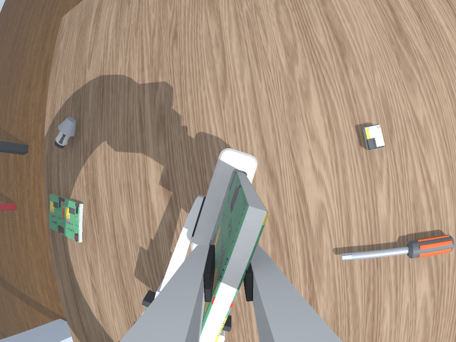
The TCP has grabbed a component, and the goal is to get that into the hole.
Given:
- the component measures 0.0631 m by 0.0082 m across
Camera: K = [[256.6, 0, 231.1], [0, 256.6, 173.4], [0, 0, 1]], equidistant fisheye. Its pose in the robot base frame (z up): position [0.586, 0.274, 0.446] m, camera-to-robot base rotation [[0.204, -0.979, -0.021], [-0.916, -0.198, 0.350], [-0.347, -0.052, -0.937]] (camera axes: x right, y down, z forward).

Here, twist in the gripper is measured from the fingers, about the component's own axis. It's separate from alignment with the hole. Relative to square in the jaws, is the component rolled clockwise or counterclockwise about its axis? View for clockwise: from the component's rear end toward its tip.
clockwise
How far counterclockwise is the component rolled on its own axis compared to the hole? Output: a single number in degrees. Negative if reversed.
0
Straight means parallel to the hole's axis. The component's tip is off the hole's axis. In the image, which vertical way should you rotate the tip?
Down
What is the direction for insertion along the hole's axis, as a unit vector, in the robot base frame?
[0.00, 0.37, -0.93]
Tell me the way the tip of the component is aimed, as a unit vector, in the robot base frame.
[0.09, 0.39, -0.92]
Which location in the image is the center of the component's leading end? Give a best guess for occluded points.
(227, 213)
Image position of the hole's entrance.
(226, 213)
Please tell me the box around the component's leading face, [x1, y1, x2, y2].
[210, 171, 245, 252]
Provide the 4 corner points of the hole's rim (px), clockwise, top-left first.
(233, 168), (247, 172), (220, 255), (206, 251)
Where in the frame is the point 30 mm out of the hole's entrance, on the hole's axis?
(226, 221)
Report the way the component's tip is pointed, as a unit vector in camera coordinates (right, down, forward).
[-0.02, -0.12, 0.99]
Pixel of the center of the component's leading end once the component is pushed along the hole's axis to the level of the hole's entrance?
(227, 213)
